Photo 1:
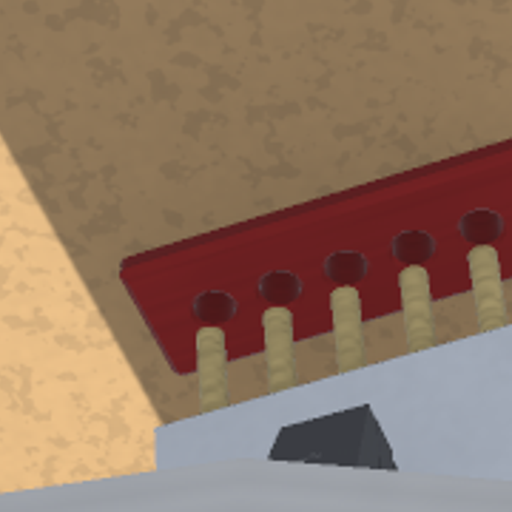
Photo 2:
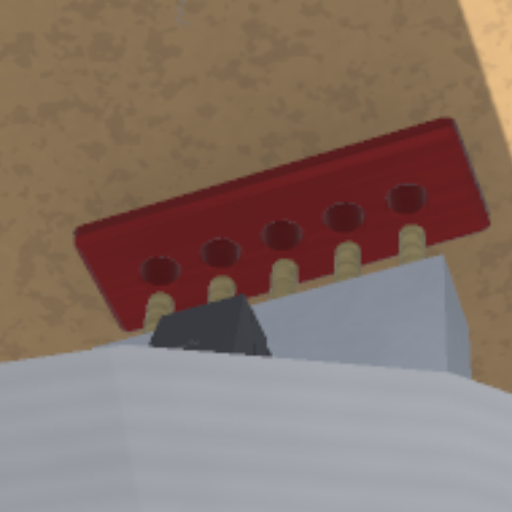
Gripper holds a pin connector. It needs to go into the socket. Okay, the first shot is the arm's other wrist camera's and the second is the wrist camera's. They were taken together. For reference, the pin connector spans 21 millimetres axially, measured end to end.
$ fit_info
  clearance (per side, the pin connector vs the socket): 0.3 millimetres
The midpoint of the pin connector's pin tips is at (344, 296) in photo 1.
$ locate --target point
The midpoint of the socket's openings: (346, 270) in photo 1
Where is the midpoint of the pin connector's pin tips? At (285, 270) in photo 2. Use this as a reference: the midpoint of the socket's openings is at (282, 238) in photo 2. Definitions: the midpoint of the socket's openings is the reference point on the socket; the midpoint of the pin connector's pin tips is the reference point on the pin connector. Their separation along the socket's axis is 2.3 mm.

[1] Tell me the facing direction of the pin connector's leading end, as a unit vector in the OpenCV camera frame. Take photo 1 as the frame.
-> [-0.10, -0.81, 0.58]

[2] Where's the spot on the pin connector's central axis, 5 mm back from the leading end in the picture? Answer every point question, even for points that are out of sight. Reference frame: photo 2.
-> (280, 320)

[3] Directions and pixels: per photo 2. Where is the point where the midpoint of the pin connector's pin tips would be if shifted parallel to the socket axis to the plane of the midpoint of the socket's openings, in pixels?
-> (283, 242)

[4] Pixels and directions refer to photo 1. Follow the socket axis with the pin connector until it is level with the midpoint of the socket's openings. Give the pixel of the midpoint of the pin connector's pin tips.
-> (344, 266)

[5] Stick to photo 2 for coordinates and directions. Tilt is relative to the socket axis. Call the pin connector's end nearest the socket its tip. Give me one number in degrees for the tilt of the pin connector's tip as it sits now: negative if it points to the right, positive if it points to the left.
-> -4°

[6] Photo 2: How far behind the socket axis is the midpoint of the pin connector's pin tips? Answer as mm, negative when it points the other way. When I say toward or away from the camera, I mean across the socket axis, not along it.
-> 0.2

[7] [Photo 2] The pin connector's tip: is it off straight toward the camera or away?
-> Away, by 10°.

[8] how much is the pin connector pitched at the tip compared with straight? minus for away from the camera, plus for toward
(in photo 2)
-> -10°

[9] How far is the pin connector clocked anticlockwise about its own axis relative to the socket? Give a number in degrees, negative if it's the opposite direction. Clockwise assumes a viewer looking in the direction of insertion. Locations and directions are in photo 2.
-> -1

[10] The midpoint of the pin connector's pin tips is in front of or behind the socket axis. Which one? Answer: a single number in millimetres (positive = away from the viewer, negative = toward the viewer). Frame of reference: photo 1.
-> -0.2

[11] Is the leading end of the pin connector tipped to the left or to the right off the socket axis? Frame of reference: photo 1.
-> left

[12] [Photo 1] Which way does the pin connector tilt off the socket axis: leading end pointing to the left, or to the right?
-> left
